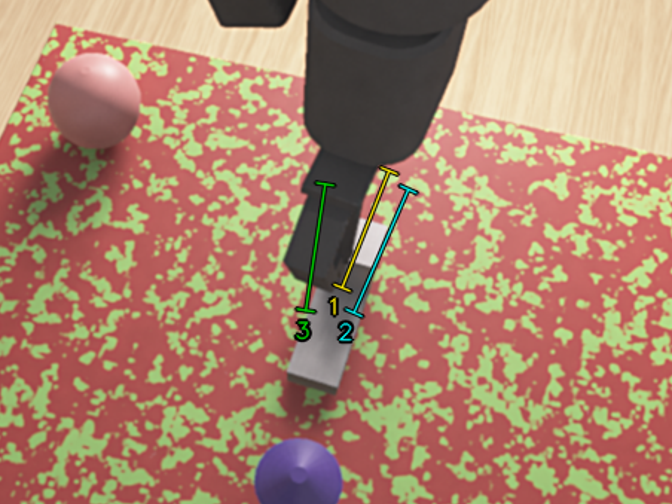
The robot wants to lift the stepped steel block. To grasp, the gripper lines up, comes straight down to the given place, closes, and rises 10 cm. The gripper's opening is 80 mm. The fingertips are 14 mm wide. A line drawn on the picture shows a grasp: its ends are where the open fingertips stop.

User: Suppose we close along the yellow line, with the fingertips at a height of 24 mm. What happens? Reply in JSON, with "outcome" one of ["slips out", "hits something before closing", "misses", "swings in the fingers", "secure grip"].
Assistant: {"outcome": "secure grip"}
